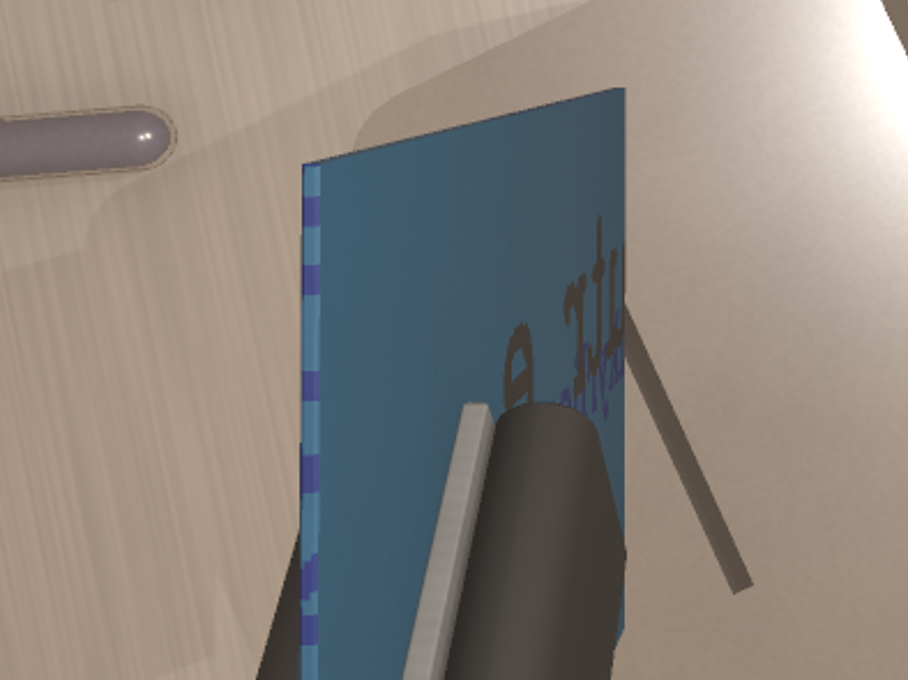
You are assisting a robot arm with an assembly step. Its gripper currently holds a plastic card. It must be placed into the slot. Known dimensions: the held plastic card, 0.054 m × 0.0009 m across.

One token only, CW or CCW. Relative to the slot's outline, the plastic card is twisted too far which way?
CW
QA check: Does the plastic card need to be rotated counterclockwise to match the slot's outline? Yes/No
Yes
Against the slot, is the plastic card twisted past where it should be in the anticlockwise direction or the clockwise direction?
clockwise
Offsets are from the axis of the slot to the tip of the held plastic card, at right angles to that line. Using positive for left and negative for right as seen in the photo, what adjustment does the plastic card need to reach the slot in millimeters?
+1.9 mm
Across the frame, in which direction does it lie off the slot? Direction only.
right
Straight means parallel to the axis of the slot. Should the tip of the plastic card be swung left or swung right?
It should be swung right.
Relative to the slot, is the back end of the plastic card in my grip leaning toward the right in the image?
Yes
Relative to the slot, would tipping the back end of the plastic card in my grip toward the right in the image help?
No
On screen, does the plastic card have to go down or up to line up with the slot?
Down
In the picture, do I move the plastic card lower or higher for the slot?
Move it lower in the picture.
